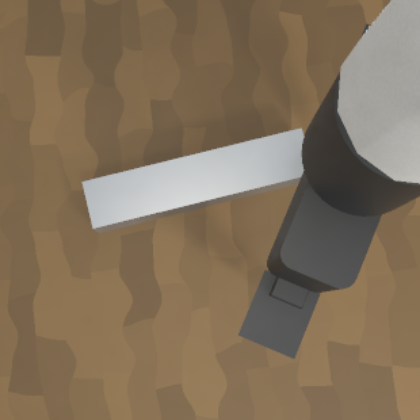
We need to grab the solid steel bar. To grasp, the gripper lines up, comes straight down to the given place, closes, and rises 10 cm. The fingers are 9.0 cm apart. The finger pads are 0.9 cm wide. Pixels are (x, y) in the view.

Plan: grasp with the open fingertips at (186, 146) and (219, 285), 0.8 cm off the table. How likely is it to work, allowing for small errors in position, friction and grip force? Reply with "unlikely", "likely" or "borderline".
likely
